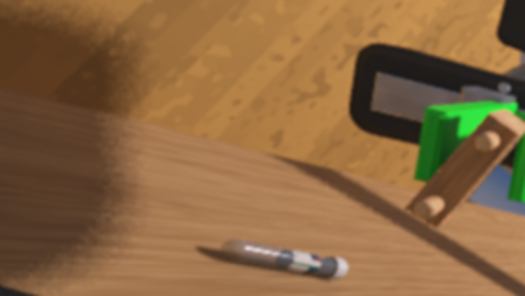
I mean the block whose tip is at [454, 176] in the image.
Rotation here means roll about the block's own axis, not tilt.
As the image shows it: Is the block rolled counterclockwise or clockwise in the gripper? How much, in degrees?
26° clockwise

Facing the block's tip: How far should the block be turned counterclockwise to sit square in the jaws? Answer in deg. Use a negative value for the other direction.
26

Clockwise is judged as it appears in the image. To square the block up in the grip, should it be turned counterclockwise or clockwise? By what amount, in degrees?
26° counterclockwise
